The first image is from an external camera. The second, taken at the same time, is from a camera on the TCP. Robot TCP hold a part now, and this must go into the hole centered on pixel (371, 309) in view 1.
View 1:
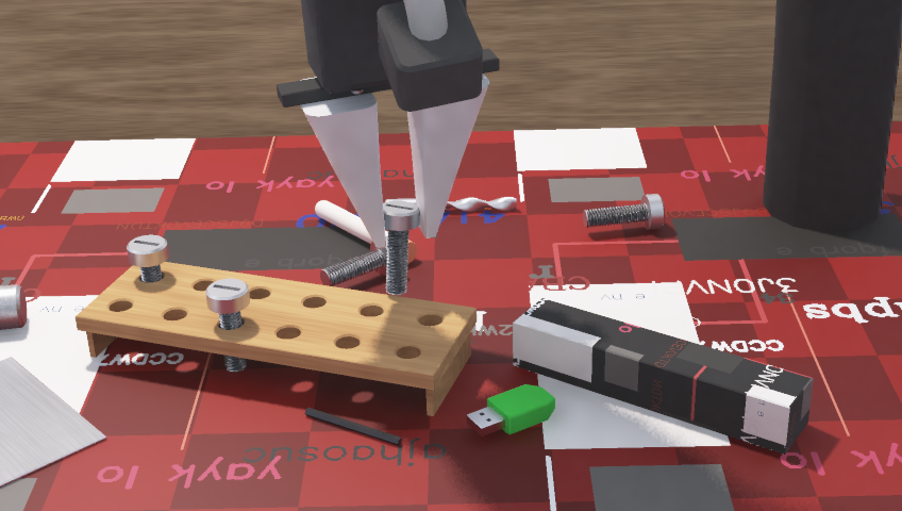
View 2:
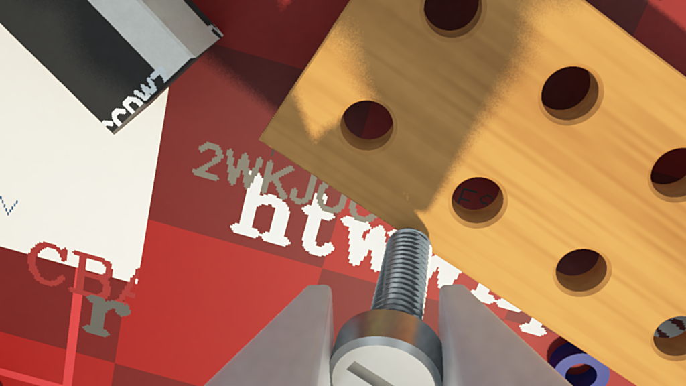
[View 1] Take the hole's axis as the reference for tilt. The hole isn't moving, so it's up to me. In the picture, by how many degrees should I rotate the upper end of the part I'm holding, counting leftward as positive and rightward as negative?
5°
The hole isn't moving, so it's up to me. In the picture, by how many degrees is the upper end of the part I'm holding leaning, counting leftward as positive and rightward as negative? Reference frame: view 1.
-5°
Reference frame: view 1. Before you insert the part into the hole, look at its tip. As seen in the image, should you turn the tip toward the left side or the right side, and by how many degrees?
The right side, 5 degrees
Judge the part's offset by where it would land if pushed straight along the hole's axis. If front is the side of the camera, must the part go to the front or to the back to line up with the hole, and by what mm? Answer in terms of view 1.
To the front, 12.7 mm.
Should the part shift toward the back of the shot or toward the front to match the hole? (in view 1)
Toward the front
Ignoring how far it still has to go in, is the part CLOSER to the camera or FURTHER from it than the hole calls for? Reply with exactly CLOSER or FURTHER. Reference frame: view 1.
FURTHER
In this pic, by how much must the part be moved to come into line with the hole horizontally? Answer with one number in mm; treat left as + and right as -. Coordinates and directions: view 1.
+11.7 mm
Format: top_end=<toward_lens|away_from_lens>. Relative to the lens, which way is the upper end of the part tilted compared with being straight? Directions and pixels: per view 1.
top_end=away_from_lens
